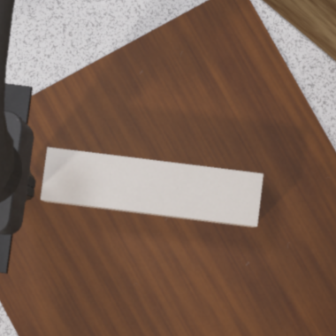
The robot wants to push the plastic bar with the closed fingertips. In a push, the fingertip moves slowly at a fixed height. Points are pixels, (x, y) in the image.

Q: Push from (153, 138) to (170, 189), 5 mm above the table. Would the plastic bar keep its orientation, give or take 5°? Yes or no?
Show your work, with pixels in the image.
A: In the image, it goes mostly down.
The center of mass is at (152, 188).
The push's line passes right of the center of mass.
Pushing down, right of the center of mass, turns it clockwise.
Answer: No
